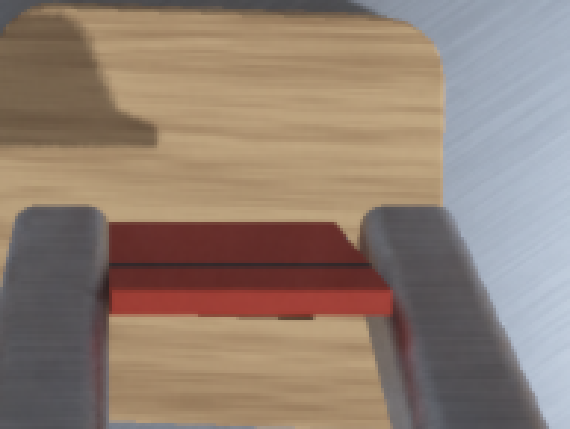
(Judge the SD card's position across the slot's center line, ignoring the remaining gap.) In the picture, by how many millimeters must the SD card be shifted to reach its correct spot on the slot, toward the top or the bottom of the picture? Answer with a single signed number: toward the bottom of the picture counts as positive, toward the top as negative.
+11.3 mm
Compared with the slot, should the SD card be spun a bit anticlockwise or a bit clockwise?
clockwise
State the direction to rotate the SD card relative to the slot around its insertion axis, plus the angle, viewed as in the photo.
clockwise, 2°
